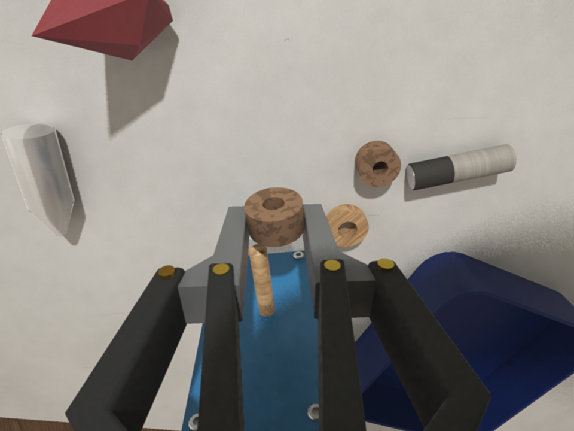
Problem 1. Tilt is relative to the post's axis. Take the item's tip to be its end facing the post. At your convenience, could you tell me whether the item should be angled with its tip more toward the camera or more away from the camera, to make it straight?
Toward
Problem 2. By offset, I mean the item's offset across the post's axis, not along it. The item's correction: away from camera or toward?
Away from the camera.
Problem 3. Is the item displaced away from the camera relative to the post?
No
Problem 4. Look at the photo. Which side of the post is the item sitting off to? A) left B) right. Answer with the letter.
B
